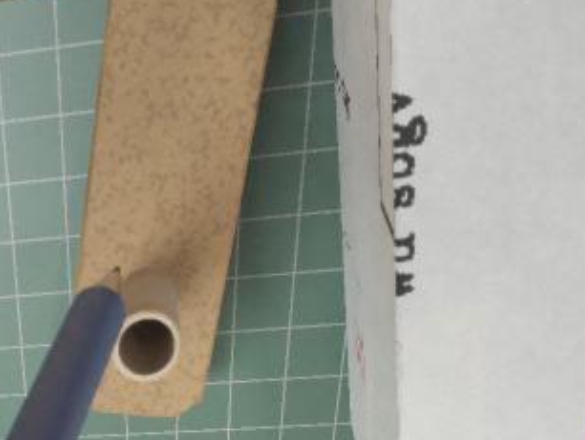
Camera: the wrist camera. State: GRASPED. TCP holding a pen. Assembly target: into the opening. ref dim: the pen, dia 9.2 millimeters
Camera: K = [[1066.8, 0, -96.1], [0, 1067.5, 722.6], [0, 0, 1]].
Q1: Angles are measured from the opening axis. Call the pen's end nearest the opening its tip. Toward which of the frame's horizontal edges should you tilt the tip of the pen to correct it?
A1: Toward the bottom edge
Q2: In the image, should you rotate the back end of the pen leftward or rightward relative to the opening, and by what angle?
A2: Rightward, 7°
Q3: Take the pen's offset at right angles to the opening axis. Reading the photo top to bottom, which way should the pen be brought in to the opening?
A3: Toward the bottom
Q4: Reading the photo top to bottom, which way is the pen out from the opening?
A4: Toward the top
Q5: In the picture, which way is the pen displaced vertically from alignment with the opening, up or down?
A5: Up
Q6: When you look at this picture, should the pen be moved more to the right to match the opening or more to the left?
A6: right
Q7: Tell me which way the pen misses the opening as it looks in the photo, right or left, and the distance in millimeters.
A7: Left, 6.5 millimeters
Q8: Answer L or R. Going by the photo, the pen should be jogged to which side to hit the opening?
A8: R
